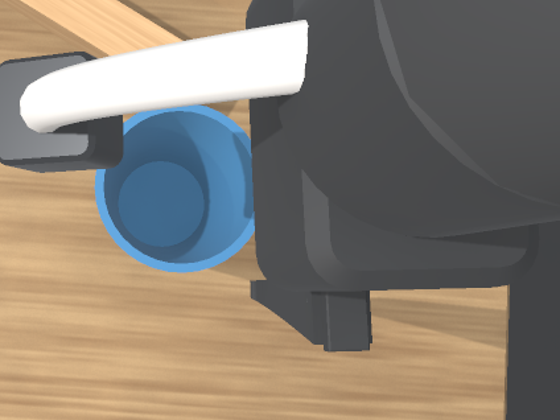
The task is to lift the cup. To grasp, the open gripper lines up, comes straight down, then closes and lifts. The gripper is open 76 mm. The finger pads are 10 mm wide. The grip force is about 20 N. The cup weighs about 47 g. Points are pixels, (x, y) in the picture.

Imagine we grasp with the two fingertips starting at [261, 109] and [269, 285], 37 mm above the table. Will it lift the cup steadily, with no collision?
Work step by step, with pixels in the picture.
Way in: clear.
Between the pads: nothing. They close 3 mm to the side of it.
Answer: No
